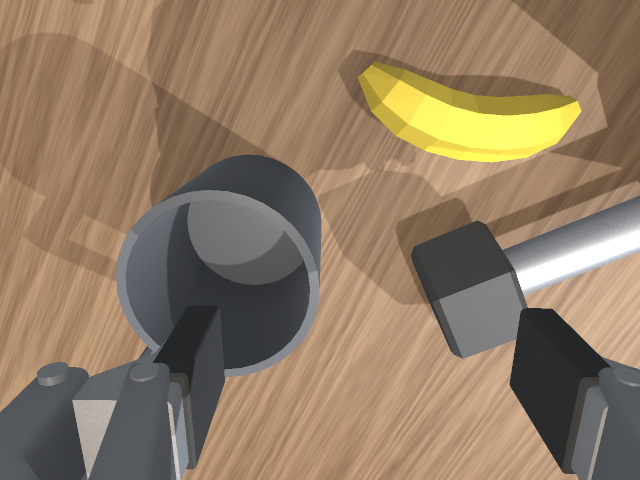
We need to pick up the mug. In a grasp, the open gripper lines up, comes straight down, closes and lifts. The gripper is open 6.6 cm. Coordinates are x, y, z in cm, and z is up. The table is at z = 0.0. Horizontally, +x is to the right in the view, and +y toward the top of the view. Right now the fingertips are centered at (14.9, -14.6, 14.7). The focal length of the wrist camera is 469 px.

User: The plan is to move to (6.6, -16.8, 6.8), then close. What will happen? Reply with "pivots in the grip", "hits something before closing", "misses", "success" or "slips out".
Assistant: success

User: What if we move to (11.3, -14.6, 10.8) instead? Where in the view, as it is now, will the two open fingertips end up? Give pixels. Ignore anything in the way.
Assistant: (130, 278) and (345, 280)

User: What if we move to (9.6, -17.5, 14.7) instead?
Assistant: (16, 446) and (281, 449)
